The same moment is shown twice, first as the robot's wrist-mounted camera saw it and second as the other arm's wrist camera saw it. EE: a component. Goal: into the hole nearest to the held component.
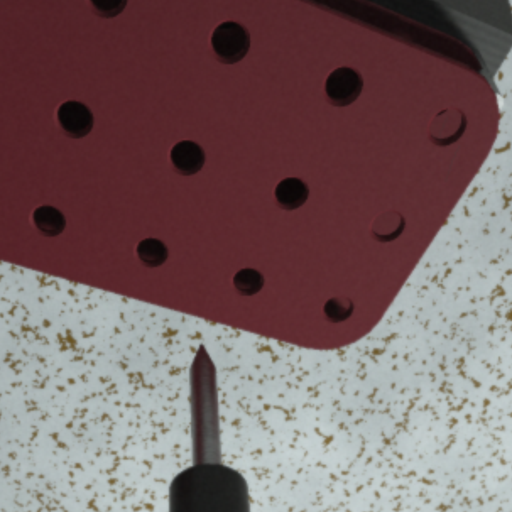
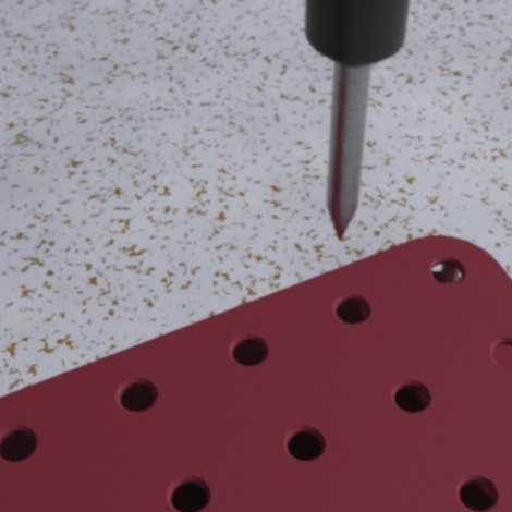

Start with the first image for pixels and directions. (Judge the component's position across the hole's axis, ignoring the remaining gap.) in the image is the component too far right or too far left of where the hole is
too far right
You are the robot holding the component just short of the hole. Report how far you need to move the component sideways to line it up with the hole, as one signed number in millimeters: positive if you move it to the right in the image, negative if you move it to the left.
-1.8 mm
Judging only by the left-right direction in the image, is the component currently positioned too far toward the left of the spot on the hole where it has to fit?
No
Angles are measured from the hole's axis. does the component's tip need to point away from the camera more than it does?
no
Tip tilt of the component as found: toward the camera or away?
As found, the tip is tilted 2° away from the camera.
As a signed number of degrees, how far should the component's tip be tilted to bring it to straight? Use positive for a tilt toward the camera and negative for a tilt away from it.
+2°
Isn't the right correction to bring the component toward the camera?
Yes
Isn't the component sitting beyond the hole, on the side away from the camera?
Yes
